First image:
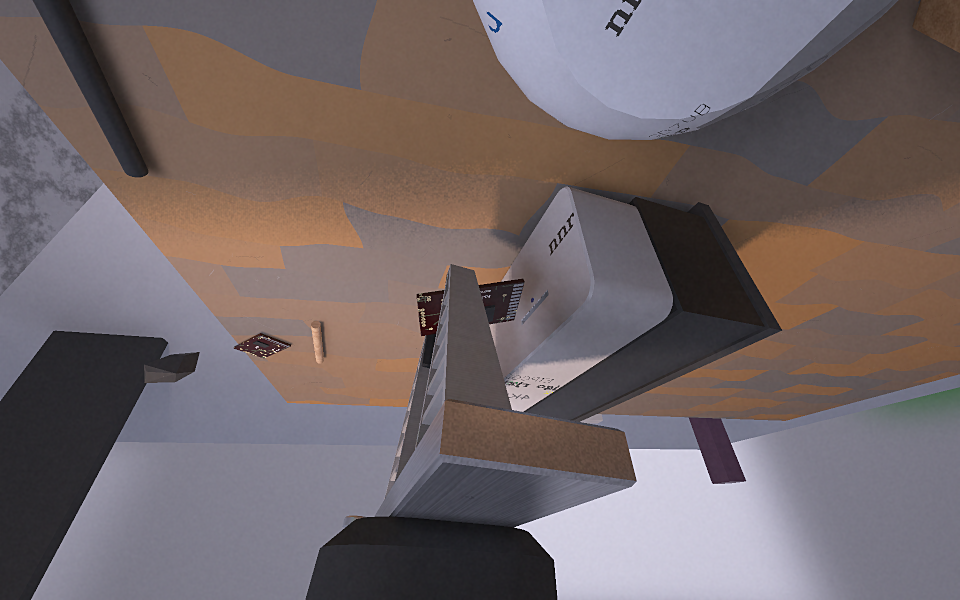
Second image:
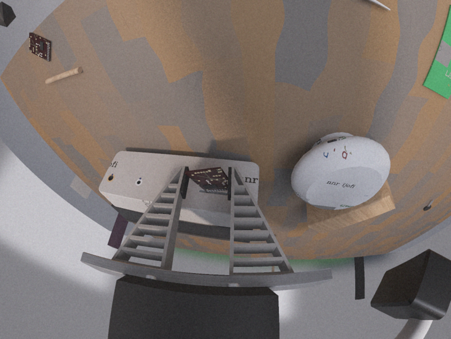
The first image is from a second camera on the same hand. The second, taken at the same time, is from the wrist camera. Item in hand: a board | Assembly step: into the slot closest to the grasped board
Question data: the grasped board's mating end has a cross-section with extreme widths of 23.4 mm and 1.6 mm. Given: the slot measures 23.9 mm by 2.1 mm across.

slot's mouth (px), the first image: [533, 308]
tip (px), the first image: [518, 300]
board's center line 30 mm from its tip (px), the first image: [440, 313]
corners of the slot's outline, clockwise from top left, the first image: [547, 290], [548, 294], [521, 324], [521, 320]
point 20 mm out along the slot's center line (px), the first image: [488, 300]
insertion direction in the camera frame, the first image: [0.95, 0.15, 0.29]
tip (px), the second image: [220, 190]
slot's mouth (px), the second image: [213, 192]
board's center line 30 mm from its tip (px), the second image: [206, 175]
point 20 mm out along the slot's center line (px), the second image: [211, 179]
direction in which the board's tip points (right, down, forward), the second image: [0.27, 0.39, 0.88]
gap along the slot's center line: 10 mm
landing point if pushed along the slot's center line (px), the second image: [221, 196]
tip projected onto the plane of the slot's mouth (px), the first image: [542, 304]
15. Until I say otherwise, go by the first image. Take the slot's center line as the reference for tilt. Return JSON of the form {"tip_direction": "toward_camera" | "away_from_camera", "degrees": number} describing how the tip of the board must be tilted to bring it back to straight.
{"tip_direction": "away_from_camera", "degrees": 2.7}
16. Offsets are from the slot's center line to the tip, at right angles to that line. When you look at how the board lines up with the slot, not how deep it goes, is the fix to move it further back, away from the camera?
Yes
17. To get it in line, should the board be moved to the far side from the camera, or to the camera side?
To the far side from the camera, 7 mm.
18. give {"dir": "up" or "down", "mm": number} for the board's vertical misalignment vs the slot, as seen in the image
{"dir": "up", "mm": 2}
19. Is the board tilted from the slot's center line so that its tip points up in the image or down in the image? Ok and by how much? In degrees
up, 17.9°
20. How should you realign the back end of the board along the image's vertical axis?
Tilt it up
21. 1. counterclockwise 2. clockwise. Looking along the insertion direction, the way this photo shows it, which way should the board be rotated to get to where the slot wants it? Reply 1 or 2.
2
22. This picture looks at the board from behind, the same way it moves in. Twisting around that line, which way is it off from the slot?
Counterclockwise.
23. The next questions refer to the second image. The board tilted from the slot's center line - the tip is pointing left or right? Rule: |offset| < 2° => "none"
right
